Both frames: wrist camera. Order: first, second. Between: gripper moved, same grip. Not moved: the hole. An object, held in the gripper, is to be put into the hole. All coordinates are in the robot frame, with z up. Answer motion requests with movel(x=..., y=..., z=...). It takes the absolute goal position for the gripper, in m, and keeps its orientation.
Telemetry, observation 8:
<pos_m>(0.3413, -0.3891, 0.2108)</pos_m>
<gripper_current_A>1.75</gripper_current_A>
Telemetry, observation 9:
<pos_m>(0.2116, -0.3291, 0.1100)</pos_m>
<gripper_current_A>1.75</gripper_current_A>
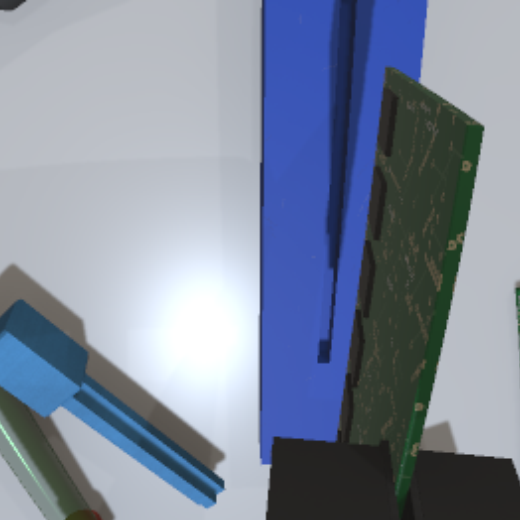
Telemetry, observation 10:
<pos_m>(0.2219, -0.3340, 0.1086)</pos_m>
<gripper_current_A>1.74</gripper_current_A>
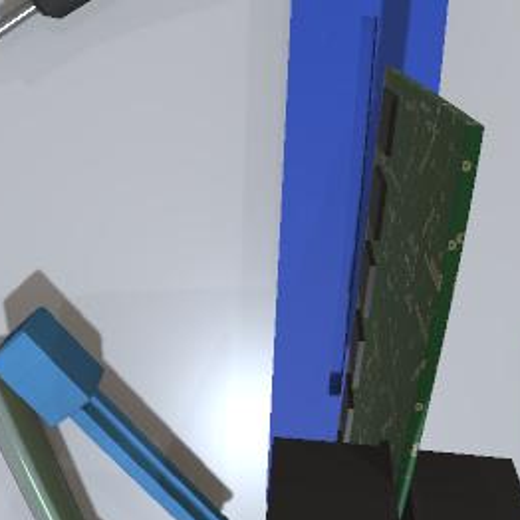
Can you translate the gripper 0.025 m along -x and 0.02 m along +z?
movel(x=0.1969, y=-0.3340, z=0.1286)
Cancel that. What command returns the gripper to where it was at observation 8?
movel(x=0.3413, y=-0.3891, z=0.2108)
